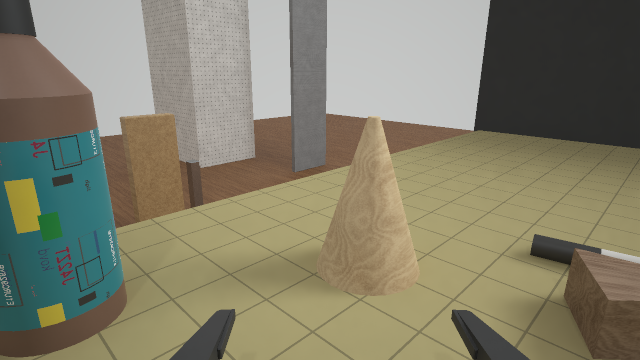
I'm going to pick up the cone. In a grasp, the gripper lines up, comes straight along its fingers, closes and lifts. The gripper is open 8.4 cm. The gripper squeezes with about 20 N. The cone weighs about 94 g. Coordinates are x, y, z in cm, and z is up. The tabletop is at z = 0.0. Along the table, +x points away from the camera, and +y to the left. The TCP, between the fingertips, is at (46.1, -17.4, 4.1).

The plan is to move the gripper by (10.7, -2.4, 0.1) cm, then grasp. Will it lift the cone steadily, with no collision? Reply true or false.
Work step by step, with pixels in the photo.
Open fingertips: (307, 209) and (432, 209)
Their height above the table: 4.3 cm
Way in: clear.
The fingers overlap it by 2.3 cm from their tips.
Width at the pads: 4.6 cm
Once gripped, the pads press on it about 20° from head-on.
Weight: about 94 g
Center of mass: (368, 227)
The pads can hold that.
Answer: true
